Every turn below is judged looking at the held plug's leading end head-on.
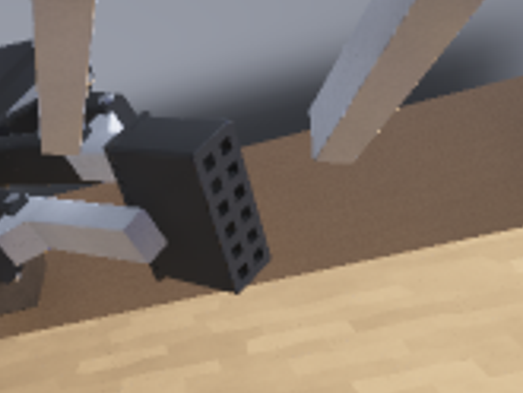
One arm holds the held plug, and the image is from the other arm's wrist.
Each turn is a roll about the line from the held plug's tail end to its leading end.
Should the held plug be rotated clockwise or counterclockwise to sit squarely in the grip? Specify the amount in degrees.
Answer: 10 deg counterclockwise

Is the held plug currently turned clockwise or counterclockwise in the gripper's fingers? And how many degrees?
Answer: 10 deg clockwise
